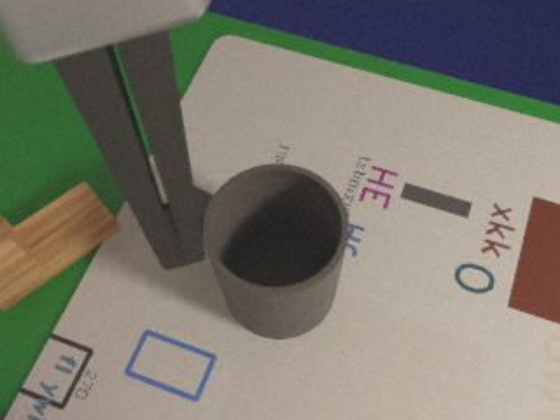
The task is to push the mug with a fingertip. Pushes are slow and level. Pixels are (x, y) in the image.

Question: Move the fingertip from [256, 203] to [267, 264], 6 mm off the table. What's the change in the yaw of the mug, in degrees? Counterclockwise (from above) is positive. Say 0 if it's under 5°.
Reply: 0
